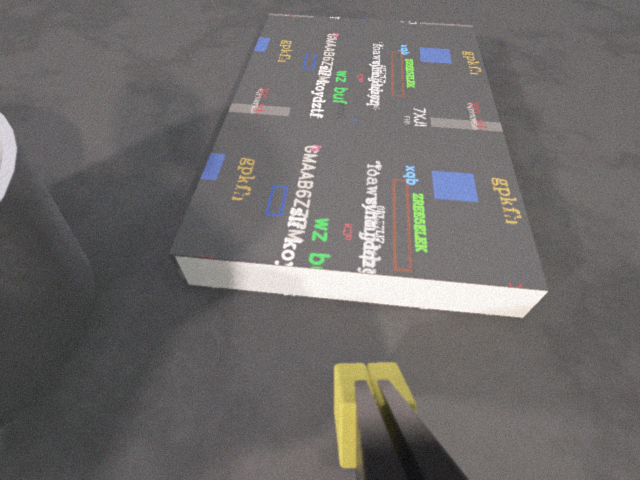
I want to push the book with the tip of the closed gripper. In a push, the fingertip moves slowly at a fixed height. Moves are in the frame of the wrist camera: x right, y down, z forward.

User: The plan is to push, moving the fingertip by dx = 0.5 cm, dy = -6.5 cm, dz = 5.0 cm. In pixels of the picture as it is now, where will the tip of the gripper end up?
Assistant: (363, 201)

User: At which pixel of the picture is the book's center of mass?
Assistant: (361, 125)

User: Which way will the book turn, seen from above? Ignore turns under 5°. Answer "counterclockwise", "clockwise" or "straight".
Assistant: straight

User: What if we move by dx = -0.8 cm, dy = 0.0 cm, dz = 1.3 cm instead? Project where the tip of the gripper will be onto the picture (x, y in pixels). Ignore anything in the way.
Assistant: (340, 376)

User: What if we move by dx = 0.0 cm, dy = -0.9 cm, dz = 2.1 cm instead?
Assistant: (359, 345)
